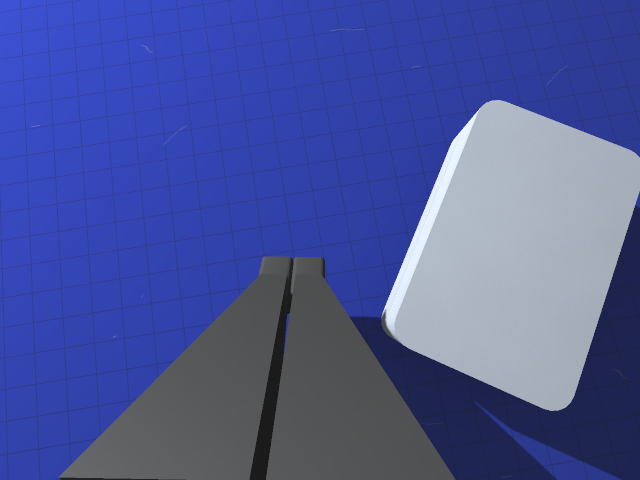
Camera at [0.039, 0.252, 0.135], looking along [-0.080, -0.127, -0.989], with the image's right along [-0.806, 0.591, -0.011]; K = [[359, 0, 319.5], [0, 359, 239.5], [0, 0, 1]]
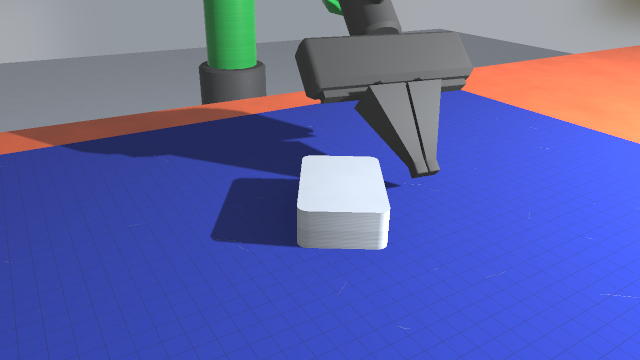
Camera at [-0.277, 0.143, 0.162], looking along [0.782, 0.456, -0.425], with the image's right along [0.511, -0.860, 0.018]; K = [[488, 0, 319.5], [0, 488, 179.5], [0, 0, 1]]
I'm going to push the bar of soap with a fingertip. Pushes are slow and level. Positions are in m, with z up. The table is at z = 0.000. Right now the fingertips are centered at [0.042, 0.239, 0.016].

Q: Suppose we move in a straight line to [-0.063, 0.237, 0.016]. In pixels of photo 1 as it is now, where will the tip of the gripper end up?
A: [530, 88]

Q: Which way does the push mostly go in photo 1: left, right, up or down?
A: right

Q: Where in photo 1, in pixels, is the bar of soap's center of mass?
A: [503, 250]

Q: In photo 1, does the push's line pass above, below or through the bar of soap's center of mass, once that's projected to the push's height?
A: Above it

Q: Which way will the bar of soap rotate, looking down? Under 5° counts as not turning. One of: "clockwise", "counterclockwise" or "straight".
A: clockwise
